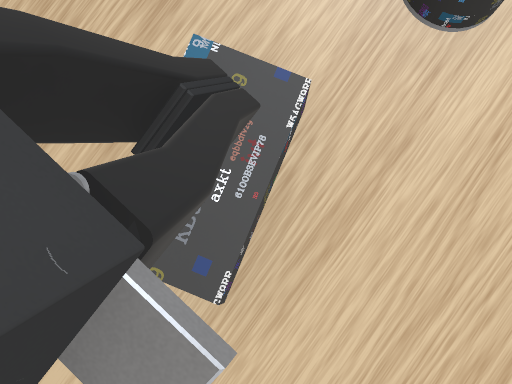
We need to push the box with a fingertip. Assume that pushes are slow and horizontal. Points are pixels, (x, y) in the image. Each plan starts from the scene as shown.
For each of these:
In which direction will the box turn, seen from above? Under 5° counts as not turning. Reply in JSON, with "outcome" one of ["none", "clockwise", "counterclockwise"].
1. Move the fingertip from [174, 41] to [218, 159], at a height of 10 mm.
{"outcome": "clockwise"}
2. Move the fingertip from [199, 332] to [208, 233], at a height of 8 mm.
{"outcome": "none"}
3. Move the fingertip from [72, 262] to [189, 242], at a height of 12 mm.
{"outcome": "counterclockwise"}
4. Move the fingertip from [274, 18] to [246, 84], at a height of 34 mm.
{"outcome": "none"}
